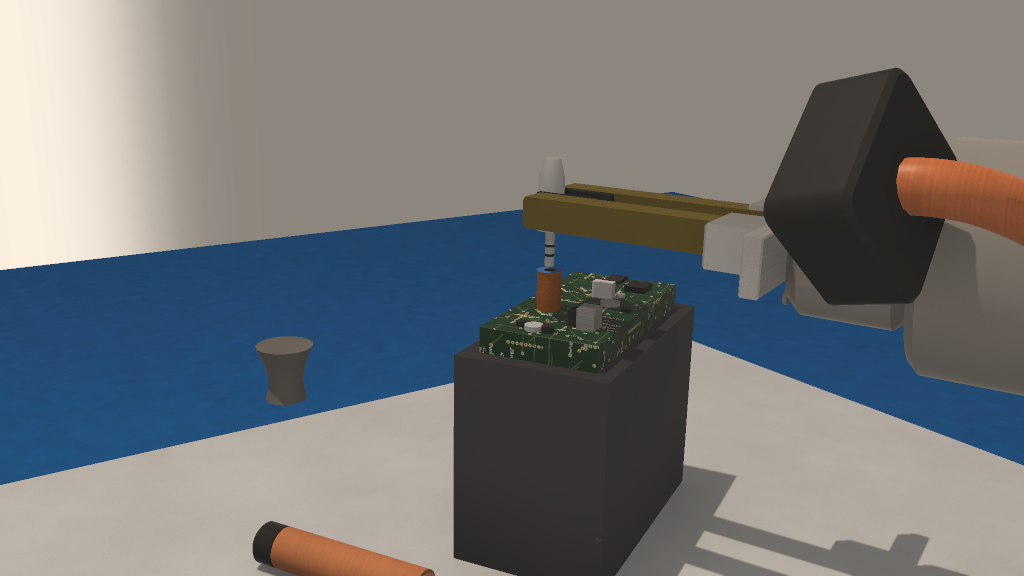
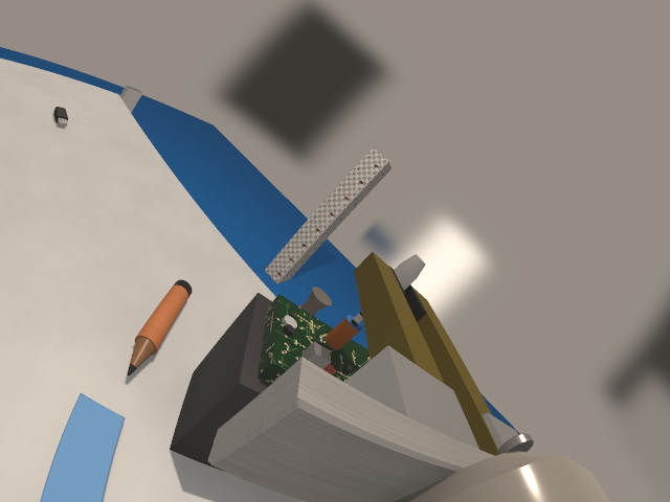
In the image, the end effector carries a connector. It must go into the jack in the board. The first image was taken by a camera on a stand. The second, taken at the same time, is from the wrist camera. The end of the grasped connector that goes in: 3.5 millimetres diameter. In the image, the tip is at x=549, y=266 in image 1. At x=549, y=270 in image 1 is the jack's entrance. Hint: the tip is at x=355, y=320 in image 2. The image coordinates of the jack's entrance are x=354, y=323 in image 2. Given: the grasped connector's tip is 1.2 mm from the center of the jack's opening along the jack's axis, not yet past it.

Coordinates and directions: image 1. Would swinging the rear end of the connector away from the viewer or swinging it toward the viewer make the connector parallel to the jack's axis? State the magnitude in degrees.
0°
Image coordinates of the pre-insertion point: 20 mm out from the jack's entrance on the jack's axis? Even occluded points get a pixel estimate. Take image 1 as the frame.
x=551, y=217
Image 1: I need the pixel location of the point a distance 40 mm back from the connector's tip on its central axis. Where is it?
x=552, y=159
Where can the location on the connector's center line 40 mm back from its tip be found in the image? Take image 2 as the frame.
x=420, y=259
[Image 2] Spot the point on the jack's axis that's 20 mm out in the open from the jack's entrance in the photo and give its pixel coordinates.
x=385, y=293
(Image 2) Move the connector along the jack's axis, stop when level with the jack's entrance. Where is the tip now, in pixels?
x=353, y=322
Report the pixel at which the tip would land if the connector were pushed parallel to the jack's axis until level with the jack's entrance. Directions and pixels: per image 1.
x=549, y=270
